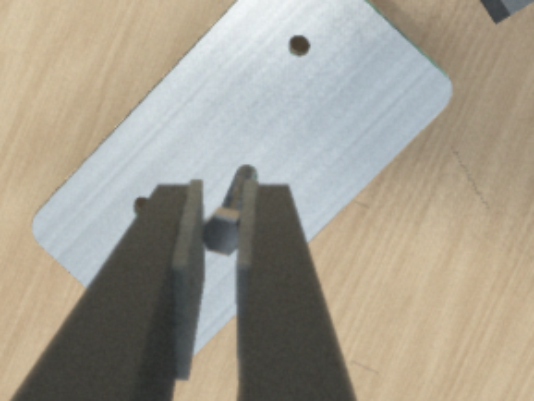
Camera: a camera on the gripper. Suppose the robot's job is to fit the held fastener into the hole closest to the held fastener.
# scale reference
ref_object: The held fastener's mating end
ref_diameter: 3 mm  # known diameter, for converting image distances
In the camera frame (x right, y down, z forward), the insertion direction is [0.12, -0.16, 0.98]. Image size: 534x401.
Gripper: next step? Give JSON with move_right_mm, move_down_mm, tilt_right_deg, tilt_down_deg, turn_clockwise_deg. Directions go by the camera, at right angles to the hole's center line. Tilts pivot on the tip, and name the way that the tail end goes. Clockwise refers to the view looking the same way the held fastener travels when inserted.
{"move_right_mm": -0.1, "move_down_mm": 0.0, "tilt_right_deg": 0, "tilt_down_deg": 0, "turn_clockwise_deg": 0}
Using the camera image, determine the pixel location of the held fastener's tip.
[247, 174]
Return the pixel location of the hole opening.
[298, 45]
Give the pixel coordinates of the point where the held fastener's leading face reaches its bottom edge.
[247, 185]
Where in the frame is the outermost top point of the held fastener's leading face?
[247, 163]
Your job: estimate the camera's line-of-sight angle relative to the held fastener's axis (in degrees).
20 degrees
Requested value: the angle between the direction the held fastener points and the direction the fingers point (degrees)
6 degrees
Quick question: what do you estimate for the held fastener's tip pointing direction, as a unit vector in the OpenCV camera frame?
[0.12, -0.16, 0.98]
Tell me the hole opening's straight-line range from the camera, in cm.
24.8 cm
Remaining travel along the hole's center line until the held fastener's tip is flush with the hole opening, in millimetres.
Can't tell exactly when looking along the axis: roughly 71 to 97 mm. A look from the side would help.
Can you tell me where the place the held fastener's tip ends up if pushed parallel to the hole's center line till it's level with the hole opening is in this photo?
[299, 45]
